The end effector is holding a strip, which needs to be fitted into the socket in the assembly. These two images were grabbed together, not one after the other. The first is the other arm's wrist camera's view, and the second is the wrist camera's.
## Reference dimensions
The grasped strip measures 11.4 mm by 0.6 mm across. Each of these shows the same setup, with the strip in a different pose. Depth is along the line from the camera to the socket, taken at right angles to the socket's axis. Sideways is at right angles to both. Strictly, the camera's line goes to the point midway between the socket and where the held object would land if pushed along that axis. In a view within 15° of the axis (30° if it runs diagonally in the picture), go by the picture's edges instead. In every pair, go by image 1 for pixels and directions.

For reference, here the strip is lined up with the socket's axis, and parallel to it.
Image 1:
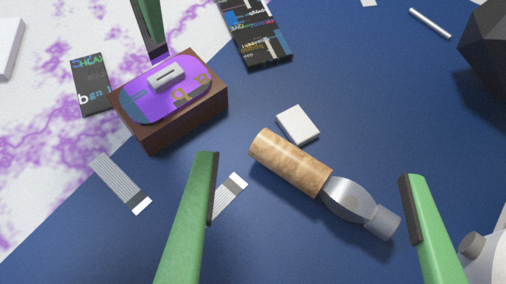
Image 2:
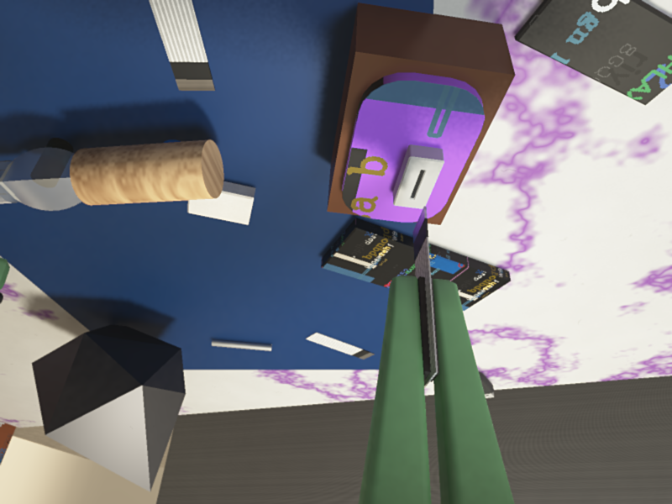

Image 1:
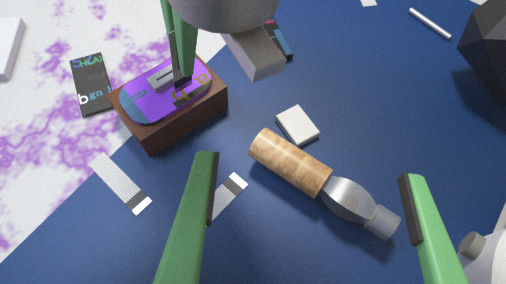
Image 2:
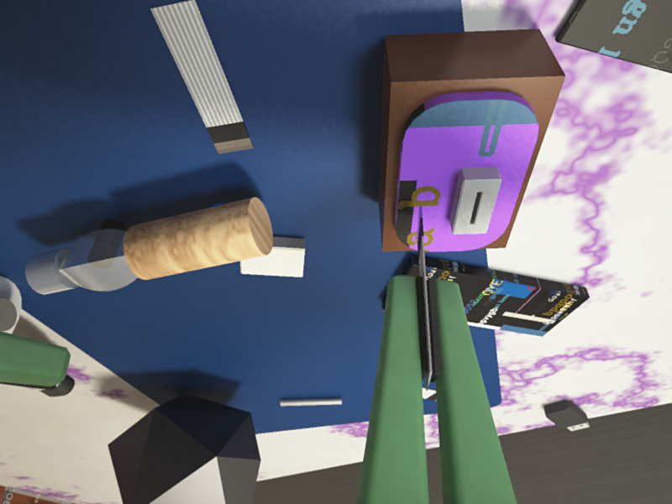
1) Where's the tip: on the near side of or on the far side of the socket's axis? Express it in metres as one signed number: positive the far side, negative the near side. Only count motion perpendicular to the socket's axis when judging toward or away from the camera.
-0.013
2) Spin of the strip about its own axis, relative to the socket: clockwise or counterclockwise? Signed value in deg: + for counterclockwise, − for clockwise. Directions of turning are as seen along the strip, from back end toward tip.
2
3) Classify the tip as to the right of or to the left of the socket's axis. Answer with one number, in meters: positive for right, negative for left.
0.008
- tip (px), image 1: [183, 88]

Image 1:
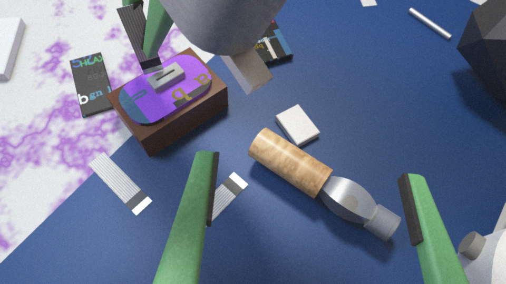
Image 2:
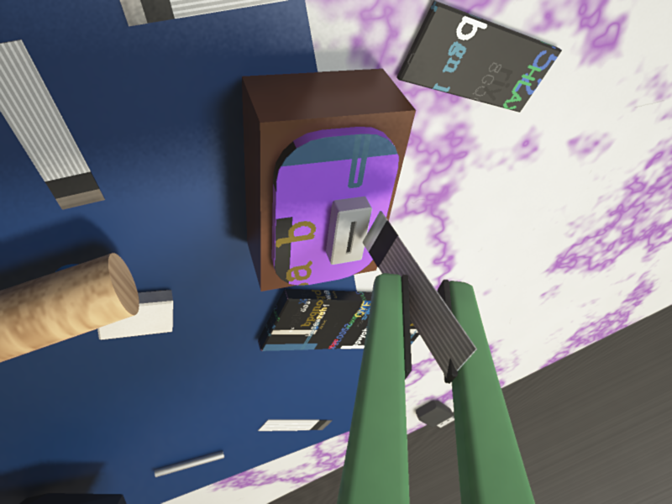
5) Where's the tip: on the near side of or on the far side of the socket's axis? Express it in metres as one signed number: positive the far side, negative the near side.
0.003
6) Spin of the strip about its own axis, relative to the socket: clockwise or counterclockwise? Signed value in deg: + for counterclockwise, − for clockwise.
-18
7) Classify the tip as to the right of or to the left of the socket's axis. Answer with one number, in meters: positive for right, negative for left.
-0.006
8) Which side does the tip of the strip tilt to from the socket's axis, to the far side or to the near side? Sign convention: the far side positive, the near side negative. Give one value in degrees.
-4
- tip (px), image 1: [153, 71]

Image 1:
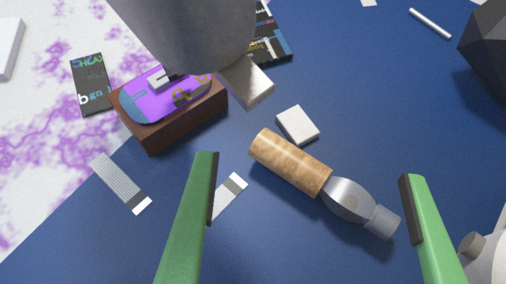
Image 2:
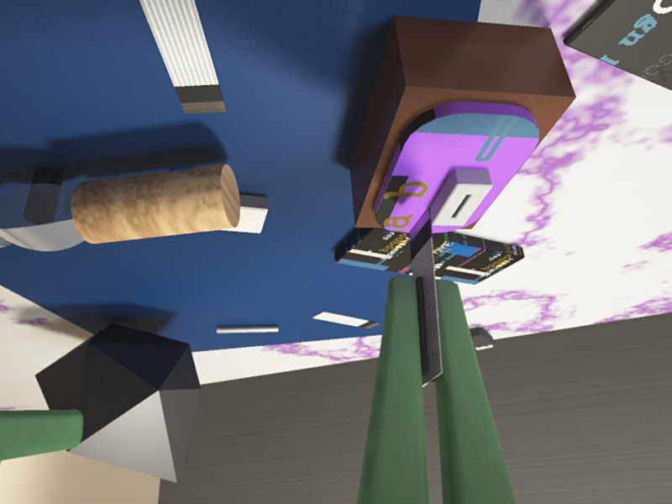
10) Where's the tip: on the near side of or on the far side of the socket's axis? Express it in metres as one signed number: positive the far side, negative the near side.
-0.008
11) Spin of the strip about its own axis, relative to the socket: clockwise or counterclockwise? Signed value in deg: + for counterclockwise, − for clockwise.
-10
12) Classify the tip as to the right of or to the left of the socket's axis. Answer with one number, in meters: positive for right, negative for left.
0.007
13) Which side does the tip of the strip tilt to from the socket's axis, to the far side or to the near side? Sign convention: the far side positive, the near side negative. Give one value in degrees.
10
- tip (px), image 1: [180, 81]

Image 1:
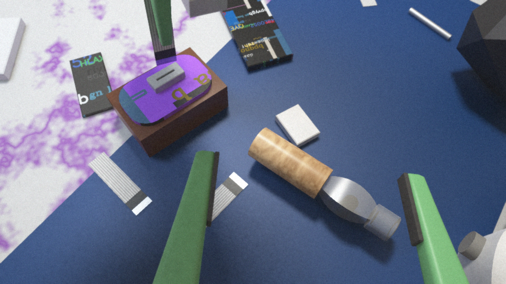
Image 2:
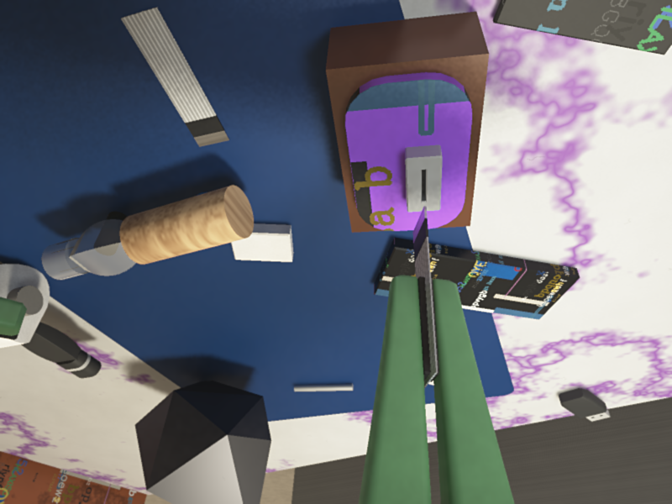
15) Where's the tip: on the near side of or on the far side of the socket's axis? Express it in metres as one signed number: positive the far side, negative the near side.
-0.001
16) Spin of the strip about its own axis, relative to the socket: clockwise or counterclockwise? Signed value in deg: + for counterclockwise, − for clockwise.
-15
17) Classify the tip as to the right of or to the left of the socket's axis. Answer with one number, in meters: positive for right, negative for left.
0.003
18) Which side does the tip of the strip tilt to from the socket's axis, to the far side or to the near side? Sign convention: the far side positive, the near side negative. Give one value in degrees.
-1
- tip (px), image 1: [166, 62]
